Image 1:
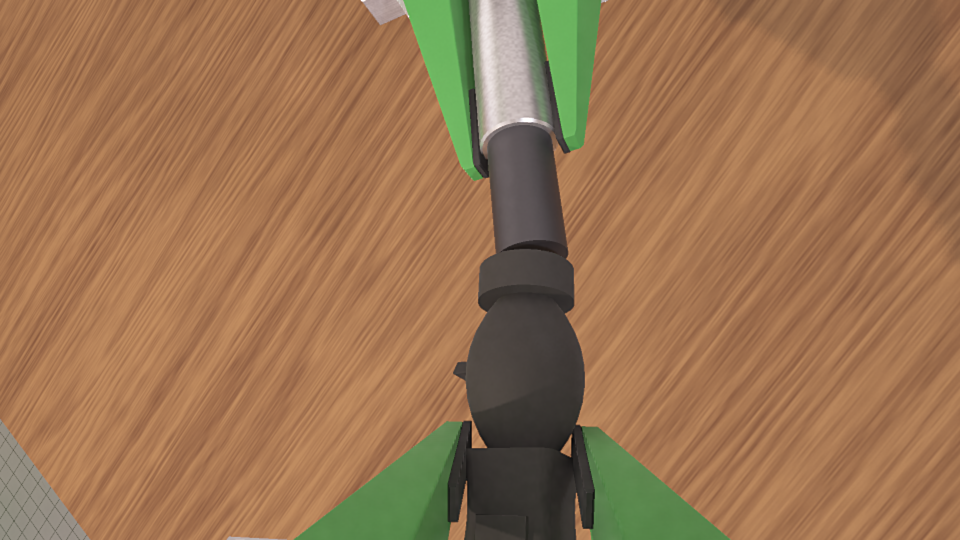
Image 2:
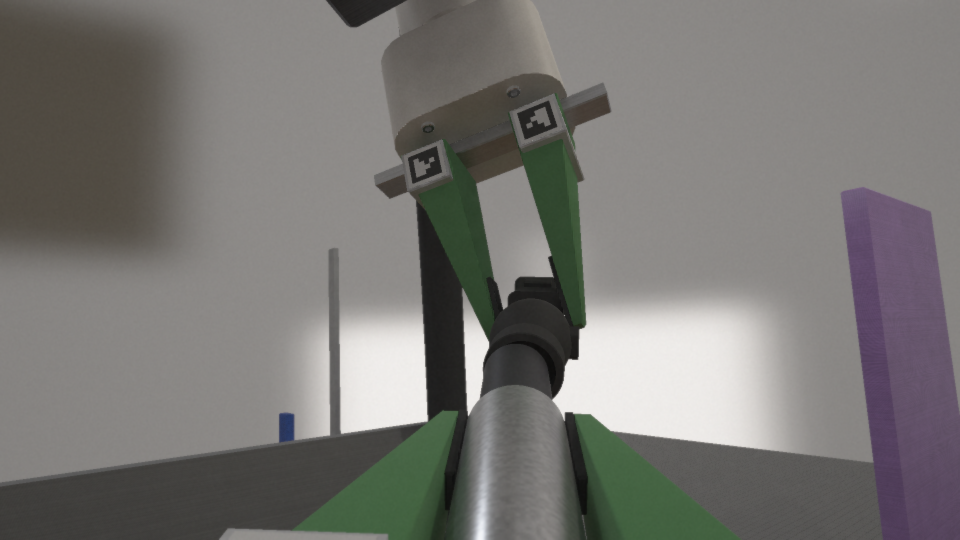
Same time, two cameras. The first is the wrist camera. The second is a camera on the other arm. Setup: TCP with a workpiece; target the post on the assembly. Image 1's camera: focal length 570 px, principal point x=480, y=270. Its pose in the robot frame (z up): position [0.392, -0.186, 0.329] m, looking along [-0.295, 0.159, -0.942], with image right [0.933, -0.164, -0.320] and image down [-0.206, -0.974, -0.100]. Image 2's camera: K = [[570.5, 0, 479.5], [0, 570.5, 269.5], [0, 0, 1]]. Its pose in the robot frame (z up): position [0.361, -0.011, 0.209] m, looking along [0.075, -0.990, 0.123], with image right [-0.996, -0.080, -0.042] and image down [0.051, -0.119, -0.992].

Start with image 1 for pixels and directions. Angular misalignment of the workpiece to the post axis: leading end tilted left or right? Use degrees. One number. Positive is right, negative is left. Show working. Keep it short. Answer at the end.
Leading end at x=526, y=269
50 mm back along its center line: x=523, y=499
If it were straight, that would be at x=551, y=498
The difference has a component of 27.8 px left
At about 5.08 px/mm, that's 27.8 / 5.08 = 5.5 mm
Its back end leans asin(5.5 / 50) = 6° that way, so its leading end points right
So: 6
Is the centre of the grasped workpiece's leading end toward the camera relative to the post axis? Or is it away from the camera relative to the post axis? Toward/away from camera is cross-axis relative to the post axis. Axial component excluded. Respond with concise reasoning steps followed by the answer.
Image 1: leading end at x=526, y=269, post at x=532, y=257
Image 2: leading end at x=522, y=372, post at x=516, y=374
Let g be the gap along the axis, d the offset away from image 1's camera, and s the offset to the right in image 1
s ≈ -1.7 mm
In image 1 it looks 2.7 mm out along the axis: 0.9 g + 0.44 d = 2.7
In image 2 it looks 0.7 mm out along the axis: 0.36 g - 0.89 d - 0.27 s = 0.7
Solving: g = 2.6 mm, d = 0.8 mm
So: Away
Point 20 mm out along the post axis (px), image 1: x=541, y=338
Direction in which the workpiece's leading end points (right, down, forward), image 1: [0.05, -0.91, 0.42]
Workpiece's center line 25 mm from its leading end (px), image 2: x=530, y=341
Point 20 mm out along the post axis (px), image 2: x=516, y=350
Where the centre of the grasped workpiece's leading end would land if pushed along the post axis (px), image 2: x=523, y=375
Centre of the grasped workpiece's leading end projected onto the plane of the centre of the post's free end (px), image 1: x=525, y=259
